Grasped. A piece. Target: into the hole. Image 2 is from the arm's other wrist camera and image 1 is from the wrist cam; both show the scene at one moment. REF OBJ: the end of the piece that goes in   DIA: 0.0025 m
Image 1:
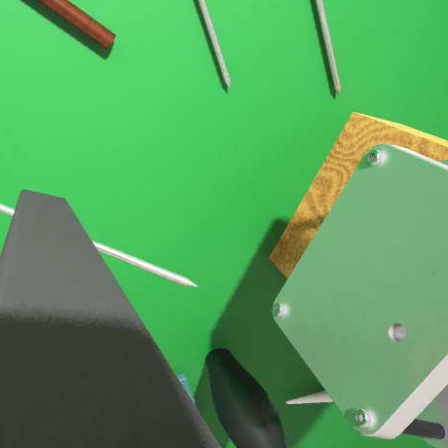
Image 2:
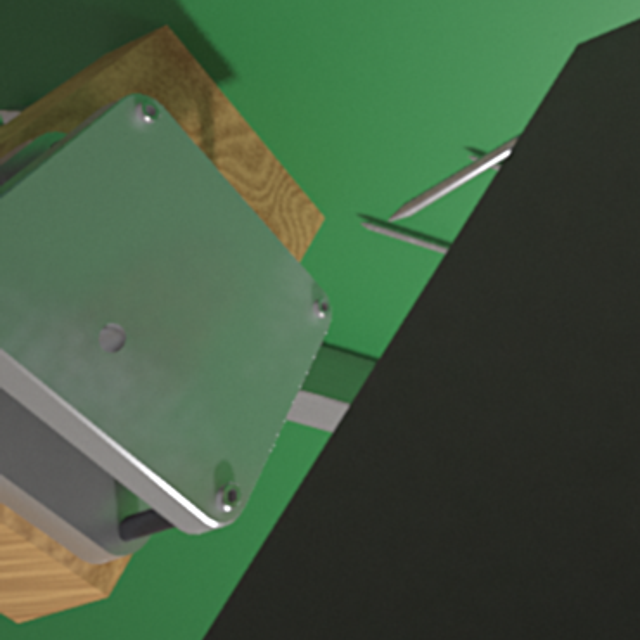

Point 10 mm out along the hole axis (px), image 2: (154, 322)
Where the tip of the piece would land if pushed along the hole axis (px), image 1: (387, 324)

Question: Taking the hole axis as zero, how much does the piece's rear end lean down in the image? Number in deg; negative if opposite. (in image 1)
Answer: -11

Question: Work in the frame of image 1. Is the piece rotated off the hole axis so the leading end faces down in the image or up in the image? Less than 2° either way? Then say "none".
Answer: Down
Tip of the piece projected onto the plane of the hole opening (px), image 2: (123, 323)

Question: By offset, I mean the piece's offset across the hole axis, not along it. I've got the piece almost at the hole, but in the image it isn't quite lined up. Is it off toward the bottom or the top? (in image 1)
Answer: top
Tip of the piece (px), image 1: (197, 286)

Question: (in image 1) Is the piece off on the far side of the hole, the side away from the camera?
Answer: Yes

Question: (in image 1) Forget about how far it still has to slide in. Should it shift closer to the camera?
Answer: Yes
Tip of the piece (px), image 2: (388, 220)
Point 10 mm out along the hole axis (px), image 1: (366, 326)
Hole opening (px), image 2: (112, 338)
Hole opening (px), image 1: (396, 332)
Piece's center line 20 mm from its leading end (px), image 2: (487, 160)
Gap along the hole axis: 61 mm
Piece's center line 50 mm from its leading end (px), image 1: (38, 222)

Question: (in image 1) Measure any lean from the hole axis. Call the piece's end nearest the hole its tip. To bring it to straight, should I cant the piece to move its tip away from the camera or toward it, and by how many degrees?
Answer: Tip away from the camera, 19°

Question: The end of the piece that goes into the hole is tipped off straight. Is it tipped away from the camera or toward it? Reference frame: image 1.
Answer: toward
